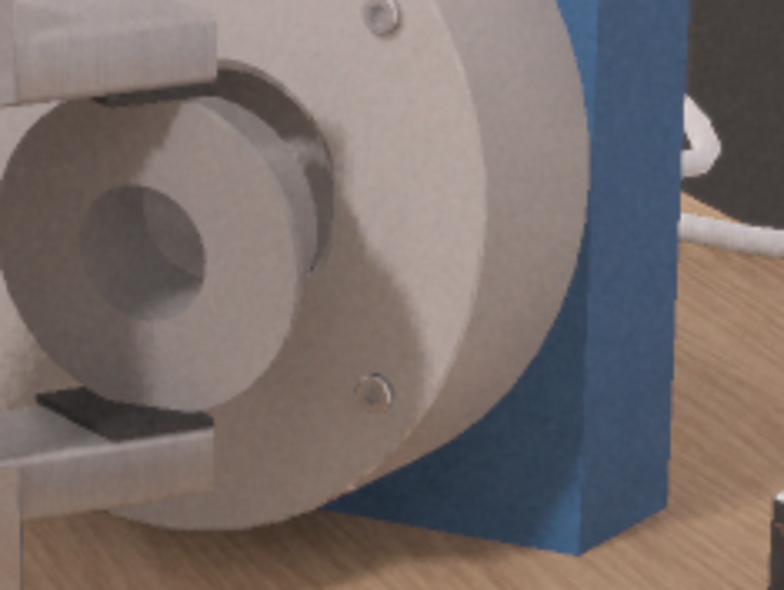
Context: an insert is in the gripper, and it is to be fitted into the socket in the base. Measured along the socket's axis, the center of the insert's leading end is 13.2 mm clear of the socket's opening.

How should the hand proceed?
Swing the insert's tail end 7° toward the top of the picture, pivoting on its leading end. Move the insert 2 mm toward the top of the picture and 5 mm further from the camera. Then guide it straight in.
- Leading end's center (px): (205, 212)
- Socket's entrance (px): (221, 190)
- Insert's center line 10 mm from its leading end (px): (172, 233)
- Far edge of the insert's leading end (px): (108, 247)
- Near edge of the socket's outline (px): (319, 155)
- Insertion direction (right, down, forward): [0.62, -0.25, 0.74]
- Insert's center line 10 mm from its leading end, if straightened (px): (168, 226)
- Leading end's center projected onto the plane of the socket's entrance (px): (252, 195)
